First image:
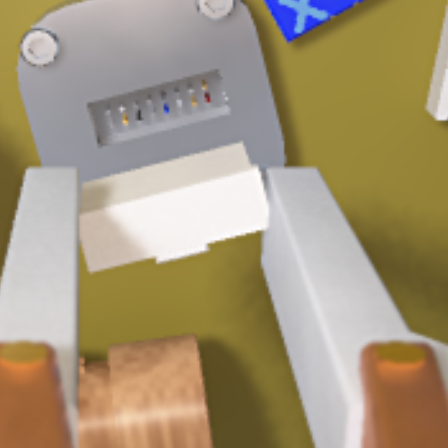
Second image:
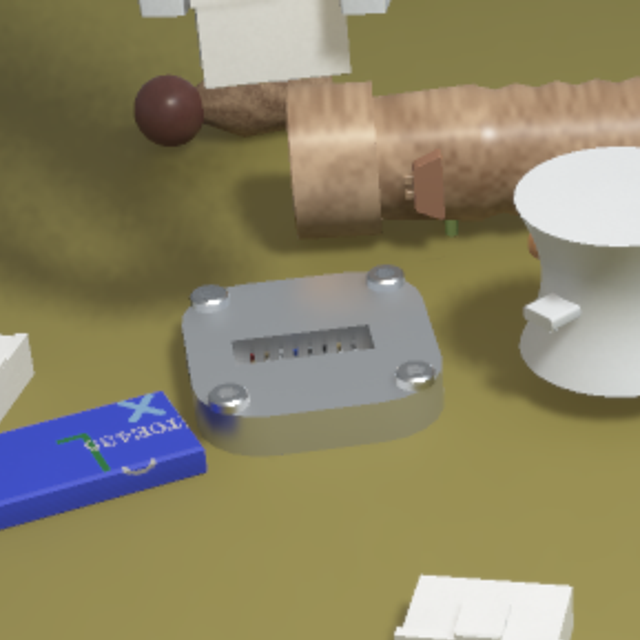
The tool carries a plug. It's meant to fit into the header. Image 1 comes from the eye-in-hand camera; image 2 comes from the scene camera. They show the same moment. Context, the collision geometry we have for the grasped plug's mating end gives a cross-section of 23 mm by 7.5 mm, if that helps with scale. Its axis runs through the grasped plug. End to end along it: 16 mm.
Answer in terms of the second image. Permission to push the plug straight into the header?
Yes. It's lined up and straight, so guide it straight in.
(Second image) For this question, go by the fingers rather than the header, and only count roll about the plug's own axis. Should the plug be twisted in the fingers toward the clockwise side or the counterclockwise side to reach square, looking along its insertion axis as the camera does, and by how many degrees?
the clockwise side, 15 degrees
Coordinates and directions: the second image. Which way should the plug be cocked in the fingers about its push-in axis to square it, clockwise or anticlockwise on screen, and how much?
clockwise, 15°
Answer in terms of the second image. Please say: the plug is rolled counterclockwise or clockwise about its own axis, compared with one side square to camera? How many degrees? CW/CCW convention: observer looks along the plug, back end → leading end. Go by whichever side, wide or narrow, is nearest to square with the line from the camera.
4° counterclockwise
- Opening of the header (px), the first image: [158, 108]
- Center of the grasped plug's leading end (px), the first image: [168, 187]
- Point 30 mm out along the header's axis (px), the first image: [163, 152]
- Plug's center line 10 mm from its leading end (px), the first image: [171, 208]
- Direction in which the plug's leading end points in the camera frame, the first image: [0.02, -0.25, 0.97]
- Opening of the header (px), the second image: [302, 344]
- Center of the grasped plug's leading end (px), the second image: [276, 72]
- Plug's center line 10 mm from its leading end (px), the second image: [270, 12]
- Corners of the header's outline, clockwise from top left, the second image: [231, 341], [368, 324], [375, 348], [236, 365]
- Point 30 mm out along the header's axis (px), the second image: [287, 185]
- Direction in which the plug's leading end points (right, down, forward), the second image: [0.01, 0.79, 0.61]
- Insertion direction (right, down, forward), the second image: [0.01, 0.79, 0.61]
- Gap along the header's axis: 49.9 mm
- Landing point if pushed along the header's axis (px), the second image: [302, 345]
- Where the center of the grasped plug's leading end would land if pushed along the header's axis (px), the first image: [158, 107]
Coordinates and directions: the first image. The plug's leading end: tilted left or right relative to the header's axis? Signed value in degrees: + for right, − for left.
0
